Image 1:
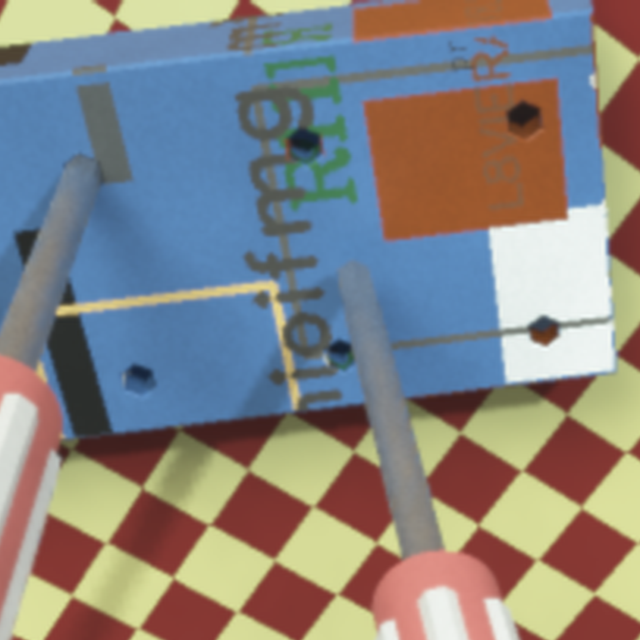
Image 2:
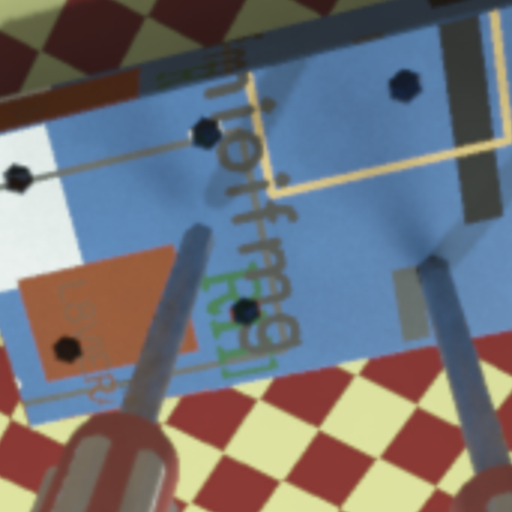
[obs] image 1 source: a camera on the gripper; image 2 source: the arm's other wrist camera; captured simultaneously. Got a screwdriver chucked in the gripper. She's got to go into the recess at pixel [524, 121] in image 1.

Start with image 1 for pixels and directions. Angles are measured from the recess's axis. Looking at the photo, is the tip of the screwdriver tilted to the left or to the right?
To the left.
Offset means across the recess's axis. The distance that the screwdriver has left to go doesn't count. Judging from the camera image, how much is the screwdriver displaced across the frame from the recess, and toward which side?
25 mm toward the left
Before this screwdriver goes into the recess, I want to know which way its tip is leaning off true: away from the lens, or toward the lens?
Toward the lens
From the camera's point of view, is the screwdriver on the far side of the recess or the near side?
The far side
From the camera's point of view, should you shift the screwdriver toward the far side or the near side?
The near side
